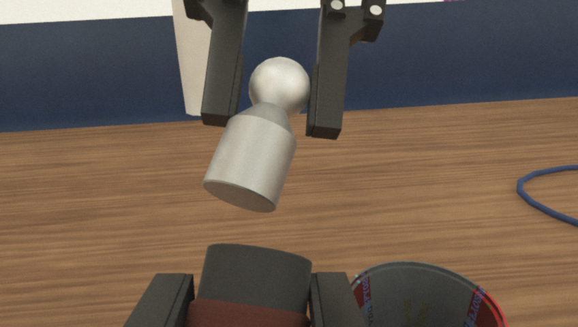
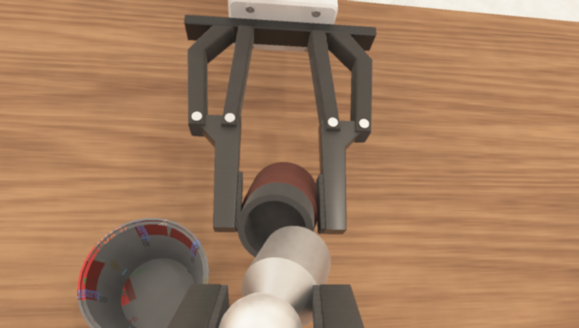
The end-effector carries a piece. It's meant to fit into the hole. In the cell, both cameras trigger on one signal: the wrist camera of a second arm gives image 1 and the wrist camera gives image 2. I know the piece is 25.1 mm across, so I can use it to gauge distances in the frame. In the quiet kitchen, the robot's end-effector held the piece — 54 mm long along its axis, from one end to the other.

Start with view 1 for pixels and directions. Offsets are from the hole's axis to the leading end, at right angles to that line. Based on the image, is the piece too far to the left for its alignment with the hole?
Yes
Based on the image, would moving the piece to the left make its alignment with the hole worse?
Yes
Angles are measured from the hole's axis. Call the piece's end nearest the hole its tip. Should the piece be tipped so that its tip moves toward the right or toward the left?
Its tip should move toward the right.
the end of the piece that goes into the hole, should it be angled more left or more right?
right
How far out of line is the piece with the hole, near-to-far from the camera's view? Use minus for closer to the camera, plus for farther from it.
+3 mm
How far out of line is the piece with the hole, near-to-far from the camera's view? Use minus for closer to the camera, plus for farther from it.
+3 mm
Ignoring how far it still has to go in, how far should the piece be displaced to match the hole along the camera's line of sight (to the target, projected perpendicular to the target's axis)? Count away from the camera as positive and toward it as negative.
-3 mm
